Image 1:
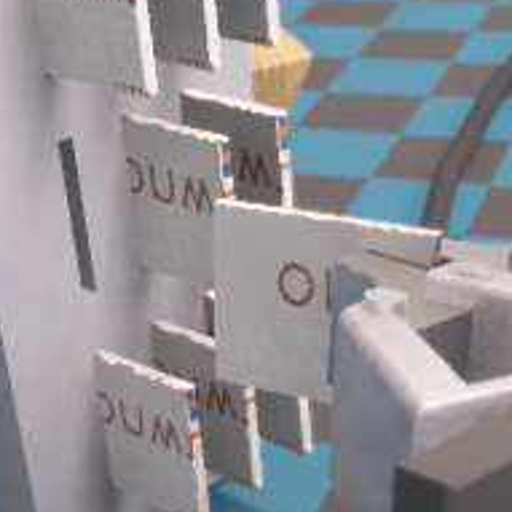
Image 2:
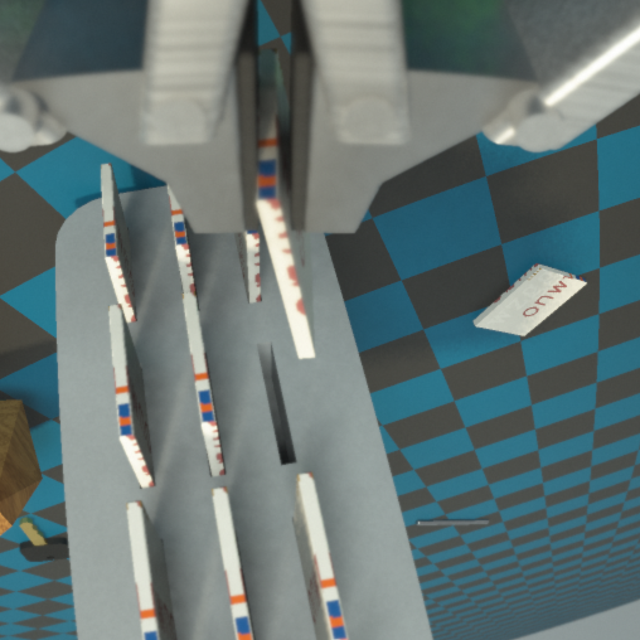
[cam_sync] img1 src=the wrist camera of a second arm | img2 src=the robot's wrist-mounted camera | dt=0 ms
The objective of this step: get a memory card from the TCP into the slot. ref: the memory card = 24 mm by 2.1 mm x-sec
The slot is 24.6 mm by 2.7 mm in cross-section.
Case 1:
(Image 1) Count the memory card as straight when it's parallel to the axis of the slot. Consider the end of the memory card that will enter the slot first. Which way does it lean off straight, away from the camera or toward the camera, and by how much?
Toward the camera, 7°
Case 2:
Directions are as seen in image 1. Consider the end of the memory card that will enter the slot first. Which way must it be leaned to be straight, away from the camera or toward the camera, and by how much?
Away from the camera, 7°
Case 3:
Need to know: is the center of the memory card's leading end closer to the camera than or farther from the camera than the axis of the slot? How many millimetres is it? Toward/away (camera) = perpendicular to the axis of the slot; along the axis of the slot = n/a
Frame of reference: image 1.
3 mm closer
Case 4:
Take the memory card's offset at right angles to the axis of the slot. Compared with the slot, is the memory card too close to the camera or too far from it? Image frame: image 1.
Too close
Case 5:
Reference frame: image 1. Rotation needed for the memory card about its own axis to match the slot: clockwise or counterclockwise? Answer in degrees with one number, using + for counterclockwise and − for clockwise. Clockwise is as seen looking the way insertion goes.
10
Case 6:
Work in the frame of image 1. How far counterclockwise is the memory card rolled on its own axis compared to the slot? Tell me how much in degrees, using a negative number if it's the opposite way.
-10
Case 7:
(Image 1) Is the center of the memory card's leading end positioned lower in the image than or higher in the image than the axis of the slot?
Lower
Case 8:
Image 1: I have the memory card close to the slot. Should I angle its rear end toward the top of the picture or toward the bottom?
Bottom
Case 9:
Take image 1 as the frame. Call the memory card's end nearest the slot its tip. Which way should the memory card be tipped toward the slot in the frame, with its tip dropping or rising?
rising
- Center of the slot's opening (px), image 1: [77, 220]
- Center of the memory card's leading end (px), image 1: [217, 290]
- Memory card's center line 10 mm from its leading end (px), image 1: [282, 302]
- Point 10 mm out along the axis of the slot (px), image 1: [125, 235]
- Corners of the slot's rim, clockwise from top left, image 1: [57, 142], [72, 136], [96, 292], [83, 299]
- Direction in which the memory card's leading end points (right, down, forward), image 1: [-0.87, -0.19, 0.46]
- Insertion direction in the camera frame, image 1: [-0.78, -0.29, 0.56]
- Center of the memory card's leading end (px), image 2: [305, 283]
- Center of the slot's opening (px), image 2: [275, 400]
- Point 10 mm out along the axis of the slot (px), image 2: [275, 371]
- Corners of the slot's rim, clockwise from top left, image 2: [256, 343], [271, 341], [297, 462], [281, 465]
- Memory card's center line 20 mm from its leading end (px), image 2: [284, 189]
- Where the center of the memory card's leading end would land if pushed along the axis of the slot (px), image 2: [298, 391]
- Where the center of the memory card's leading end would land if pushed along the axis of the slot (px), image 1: [56, 236]
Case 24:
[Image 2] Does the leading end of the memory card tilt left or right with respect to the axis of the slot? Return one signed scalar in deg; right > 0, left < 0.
9
